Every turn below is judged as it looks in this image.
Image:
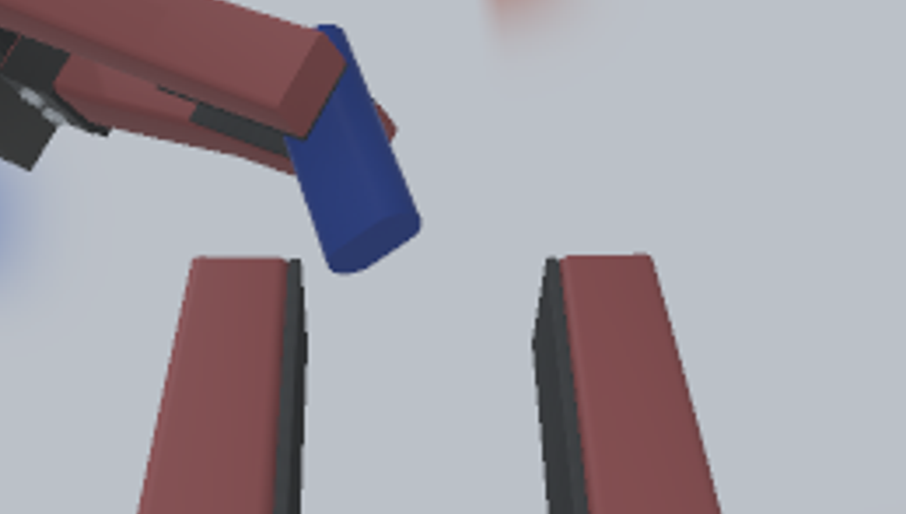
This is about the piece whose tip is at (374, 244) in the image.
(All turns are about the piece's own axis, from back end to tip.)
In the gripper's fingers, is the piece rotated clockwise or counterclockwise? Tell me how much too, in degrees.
14° counterclockwise
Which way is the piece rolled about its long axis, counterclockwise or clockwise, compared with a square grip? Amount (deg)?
14° counterclockwise
